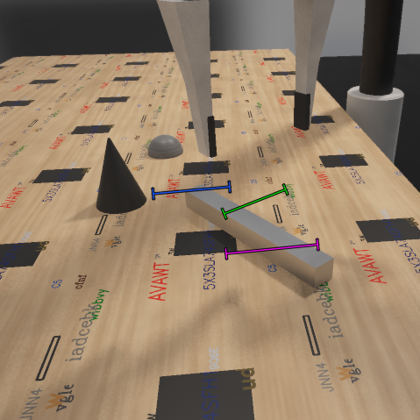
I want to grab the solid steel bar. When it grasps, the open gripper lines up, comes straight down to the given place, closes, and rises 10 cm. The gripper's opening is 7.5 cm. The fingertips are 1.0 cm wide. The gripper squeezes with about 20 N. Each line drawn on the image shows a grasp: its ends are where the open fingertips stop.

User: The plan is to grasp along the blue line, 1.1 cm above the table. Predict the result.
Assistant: A finger catches its edge, and pushes it aside.
